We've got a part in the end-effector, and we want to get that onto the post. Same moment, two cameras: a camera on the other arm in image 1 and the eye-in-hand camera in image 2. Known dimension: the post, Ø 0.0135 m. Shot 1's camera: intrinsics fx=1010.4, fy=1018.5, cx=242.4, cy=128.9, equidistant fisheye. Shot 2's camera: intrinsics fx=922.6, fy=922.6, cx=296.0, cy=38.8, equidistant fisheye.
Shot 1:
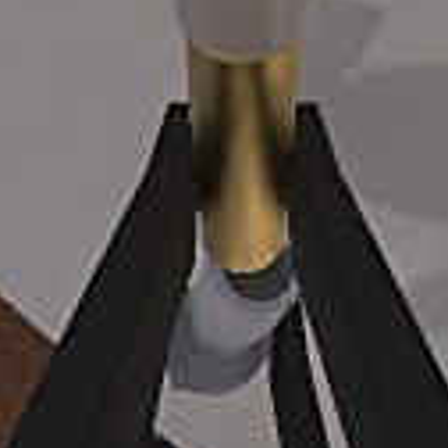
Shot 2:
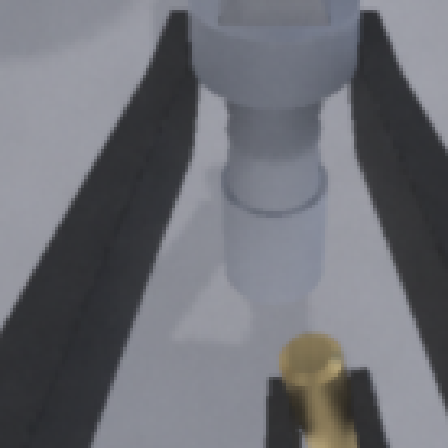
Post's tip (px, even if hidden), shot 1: (242, 238)
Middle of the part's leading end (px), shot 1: (258, 266)
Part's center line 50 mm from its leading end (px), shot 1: (217, 333)
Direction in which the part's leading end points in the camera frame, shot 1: [0.18, -0.43, -0.88]
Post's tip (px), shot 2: (309, 354)
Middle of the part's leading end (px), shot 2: (274, 267)
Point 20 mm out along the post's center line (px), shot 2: (293, 299)
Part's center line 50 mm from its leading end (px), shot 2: (274, 51)
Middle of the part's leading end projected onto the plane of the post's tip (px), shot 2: (294, 335)
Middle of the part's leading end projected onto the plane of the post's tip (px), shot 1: (260, 210)

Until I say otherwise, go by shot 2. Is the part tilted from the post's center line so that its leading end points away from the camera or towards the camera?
Towards

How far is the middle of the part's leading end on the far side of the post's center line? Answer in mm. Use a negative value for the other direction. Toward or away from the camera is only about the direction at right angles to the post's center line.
5.5

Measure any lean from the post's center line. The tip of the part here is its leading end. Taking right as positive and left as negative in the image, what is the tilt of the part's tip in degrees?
-11°

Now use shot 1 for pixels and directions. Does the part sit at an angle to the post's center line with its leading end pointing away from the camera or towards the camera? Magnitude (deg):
Towards, 4°

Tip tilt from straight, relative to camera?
4° toward the camera.
